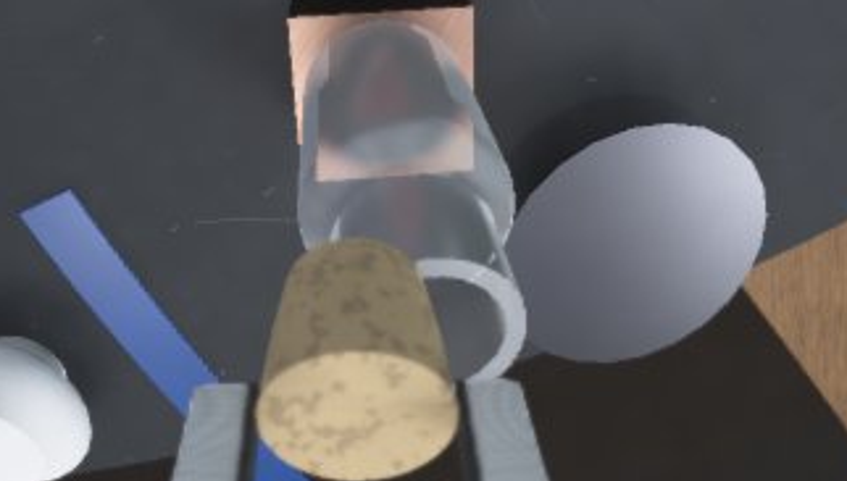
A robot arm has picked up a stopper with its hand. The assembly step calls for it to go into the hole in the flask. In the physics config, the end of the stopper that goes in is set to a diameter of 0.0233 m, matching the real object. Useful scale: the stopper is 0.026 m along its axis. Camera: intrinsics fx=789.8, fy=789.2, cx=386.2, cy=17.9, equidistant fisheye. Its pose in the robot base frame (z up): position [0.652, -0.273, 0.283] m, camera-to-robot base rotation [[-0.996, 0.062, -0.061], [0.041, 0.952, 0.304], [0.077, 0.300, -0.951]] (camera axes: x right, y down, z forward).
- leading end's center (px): [354, 293]
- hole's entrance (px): [431, 336]
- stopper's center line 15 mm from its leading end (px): [356, 363]
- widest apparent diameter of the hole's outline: 152 px
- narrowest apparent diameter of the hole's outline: 111 px
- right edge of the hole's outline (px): [506, 324]
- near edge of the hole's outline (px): [424, 277]
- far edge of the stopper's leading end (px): [363, 342]
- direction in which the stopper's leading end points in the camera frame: [-0.05, -0.33, 0.94]
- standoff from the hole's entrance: 2 mm
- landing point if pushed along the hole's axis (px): [354, 284]
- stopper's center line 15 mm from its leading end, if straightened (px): [359, 360]

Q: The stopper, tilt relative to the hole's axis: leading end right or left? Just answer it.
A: right

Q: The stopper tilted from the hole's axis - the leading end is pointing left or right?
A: right

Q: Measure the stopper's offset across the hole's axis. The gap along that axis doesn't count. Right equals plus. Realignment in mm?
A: 11 mm

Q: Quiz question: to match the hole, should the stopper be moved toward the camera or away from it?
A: Away from it

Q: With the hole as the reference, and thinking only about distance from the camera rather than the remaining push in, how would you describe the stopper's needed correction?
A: Further from the camera

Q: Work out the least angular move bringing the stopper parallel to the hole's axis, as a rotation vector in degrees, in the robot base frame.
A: [2, -2, 0]

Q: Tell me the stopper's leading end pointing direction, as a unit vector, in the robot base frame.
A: [-0.03, -0.03, -1.00]

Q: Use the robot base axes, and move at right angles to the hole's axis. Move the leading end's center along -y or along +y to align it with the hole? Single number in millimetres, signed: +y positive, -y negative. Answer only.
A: 12

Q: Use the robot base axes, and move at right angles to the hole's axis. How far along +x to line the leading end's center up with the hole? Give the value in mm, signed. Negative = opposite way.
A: -11

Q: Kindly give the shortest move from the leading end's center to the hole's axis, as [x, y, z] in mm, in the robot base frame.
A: [-11.5, 11.7, 0.0]
